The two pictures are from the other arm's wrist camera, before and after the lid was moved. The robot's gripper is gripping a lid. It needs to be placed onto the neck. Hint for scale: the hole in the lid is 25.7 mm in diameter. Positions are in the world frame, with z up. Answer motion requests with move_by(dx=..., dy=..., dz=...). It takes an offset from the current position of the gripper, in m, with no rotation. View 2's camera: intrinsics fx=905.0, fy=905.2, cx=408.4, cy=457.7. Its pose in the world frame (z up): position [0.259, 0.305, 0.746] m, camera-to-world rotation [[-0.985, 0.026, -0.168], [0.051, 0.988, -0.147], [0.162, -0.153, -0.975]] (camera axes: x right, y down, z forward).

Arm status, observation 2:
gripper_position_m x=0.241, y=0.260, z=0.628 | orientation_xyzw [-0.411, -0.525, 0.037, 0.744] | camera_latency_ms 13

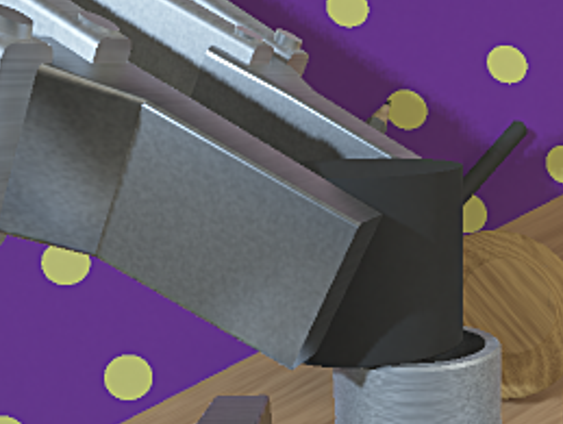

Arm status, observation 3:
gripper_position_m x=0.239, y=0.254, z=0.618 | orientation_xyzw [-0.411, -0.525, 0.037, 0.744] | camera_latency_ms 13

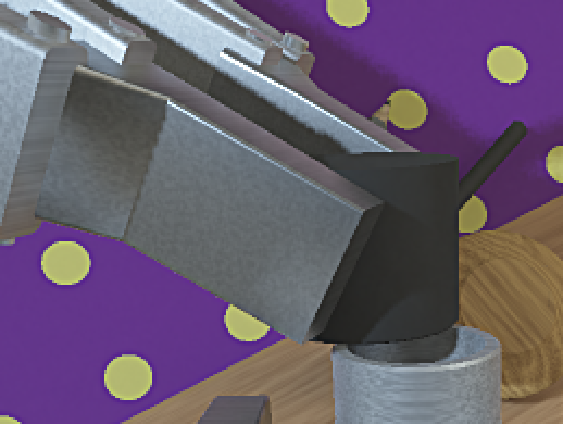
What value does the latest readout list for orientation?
[-0.411, -0.525, 0.037, 0.744]
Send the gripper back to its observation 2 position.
move_by(dx=0.002, dy=0.006, dz=0.010)
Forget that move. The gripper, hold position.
move_by(dx=0.000, dy=0.000, dz=0.000)
